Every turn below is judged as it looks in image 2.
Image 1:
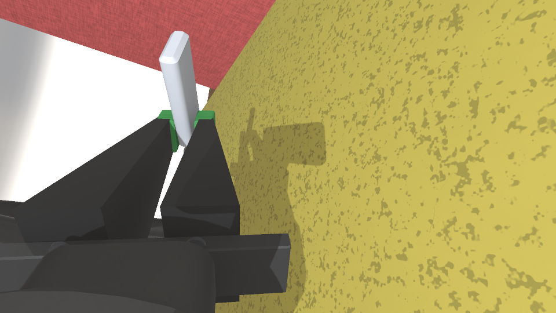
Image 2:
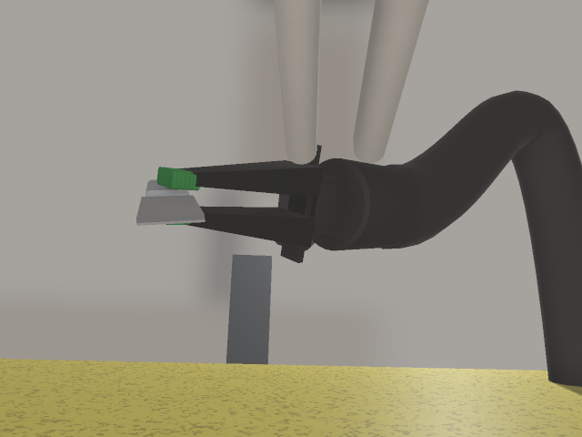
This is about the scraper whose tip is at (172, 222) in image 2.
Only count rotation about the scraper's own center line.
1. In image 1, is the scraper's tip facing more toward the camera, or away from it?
away
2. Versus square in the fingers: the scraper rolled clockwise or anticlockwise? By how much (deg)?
anticlockwise, 9 degrees
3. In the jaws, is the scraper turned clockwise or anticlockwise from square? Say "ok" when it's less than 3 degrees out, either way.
anticlockwise
